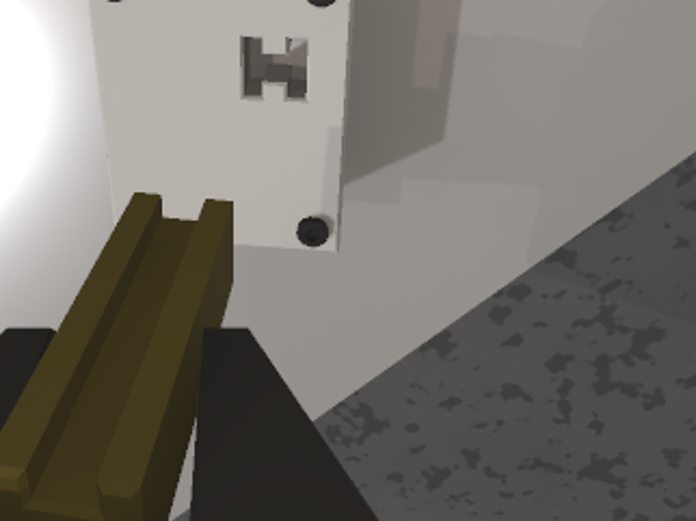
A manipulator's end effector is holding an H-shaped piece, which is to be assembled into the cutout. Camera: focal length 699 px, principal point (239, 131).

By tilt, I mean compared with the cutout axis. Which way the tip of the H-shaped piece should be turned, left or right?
It should be turned to the left.
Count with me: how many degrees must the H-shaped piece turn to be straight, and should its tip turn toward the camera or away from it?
2 degrees, away from the camera.
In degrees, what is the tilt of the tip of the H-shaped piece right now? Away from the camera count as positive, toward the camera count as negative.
-2°
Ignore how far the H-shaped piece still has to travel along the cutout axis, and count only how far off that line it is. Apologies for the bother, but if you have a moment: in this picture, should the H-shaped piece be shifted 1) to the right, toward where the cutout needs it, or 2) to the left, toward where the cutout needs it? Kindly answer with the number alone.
1
